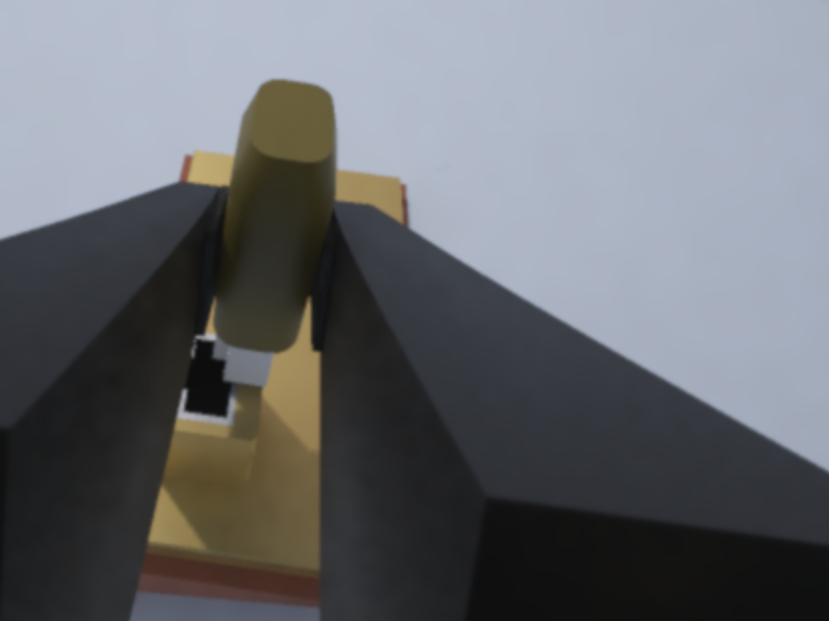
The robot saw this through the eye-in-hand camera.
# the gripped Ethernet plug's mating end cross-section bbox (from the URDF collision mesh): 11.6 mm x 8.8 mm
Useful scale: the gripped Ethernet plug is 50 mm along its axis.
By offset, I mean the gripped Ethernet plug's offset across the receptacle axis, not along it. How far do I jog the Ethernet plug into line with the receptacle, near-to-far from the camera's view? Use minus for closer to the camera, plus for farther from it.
-4 mm

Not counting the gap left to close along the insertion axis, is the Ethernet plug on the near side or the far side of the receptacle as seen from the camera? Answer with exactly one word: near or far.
far

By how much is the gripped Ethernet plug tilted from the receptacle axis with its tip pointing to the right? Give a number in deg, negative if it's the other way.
-1

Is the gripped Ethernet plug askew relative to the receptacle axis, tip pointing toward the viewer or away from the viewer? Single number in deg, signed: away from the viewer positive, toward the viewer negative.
-4

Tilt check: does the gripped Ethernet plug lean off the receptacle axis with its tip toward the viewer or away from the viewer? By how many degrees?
4° toward

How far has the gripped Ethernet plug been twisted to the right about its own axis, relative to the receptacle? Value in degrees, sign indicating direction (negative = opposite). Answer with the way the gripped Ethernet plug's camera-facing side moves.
0

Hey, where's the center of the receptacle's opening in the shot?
(211, 376)

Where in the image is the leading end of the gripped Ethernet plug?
(249, 349)

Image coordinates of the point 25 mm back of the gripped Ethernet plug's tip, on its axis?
(267, 253)

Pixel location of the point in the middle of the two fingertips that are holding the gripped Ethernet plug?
(270, 236)

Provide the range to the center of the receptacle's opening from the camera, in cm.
11.9 cm

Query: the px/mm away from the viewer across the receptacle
6.4

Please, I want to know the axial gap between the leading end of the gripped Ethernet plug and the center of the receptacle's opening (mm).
2

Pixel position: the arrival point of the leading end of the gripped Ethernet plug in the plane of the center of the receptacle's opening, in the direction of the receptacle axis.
(248, 354)

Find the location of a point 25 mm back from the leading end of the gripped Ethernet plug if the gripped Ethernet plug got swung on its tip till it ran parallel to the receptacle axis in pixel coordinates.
(262, 264)
